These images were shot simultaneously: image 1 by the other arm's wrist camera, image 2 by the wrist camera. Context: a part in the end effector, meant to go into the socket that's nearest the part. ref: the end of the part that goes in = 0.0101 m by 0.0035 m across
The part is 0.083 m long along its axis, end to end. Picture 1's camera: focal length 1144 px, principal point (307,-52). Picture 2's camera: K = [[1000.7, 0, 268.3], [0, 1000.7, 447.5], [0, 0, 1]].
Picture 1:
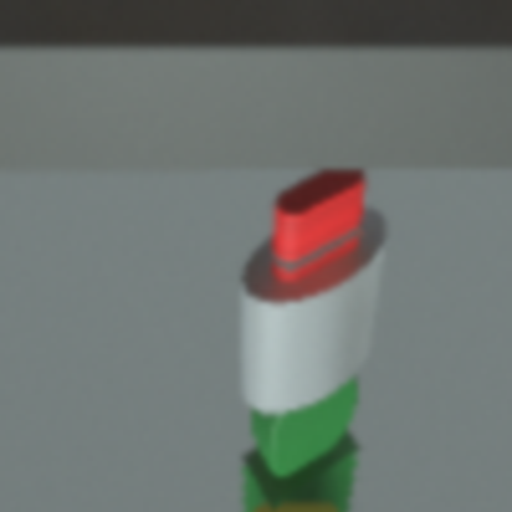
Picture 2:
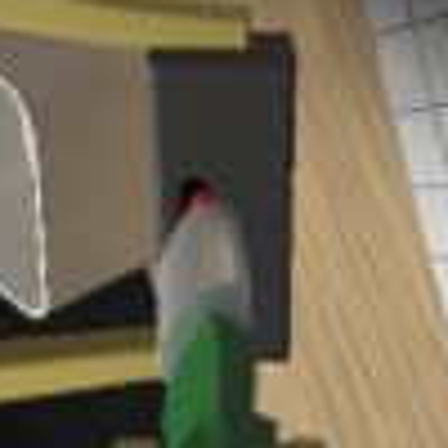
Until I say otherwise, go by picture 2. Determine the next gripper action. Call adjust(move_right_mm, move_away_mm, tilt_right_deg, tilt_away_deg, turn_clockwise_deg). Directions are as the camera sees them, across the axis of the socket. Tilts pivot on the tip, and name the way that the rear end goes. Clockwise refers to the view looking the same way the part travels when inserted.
adjust(-0.2, 3.1, -3, -1, -32)

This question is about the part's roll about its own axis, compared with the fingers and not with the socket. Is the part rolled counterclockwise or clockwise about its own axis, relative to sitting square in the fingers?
Clockwise

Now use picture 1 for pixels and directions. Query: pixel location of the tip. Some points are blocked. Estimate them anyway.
(320,187)

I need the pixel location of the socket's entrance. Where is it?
(289,121)

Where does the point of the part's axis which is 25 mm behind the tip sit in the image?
(311,318)

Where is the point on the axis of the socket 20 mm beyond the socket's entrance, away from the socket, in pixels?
(288,250)

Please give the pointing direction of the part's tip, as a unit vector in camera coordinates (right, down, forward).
[0.04, -0.73, -0.68]

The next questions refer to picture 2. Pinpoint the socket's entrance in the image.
(194,211)

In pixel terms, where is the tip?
(195,218)

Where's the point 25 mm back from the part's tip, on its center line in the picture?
(201,297)

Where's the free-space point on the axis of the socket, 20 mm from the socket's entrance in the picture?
(193,265)

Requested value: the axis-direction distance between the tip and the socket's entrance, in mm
10.0

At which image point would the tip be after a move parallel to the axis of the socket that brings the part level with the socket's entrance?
(195,193)

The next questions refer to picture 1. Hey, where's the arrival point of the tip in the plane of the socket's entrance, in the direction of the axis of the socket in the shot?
(323,118)

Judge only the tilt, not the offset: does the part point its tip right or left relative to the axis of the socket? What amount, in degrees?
1° right

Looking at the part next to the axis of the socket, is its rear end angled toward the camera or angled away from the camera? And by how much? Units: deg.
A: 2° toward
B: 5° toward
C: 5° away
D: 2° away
D

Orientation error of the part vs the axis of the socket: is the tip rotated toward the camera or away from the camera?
Toward
